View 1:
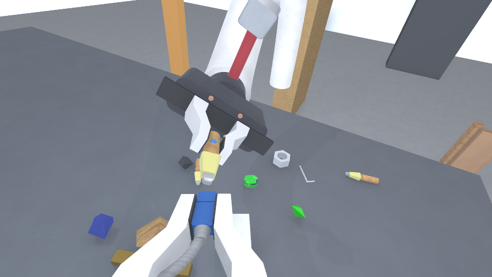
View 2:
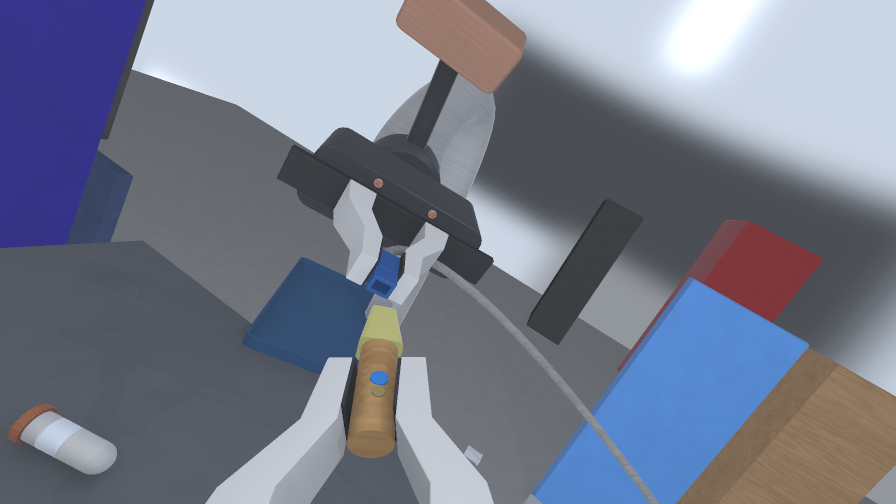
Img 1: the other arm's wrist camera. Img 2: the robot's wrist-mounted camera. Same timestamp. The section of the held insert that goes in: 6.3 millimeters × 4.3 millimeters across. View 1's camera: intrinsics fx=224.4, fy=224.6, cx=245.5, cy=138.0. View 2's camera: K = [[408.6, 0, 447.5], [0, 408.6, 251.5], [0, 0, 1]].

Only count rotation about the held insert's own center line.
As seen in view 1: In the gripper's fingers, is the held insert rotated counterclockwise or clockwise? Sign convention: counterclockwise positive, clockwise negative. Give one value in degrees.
15
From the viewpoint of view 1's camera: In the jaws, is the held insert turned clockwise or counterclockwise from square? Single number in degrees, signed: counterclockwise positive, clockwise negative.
15
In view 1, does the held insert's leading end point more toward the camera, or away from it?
Toward
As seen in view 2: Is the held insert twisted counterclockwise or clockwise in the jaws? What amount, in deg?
Clockwise, 15°
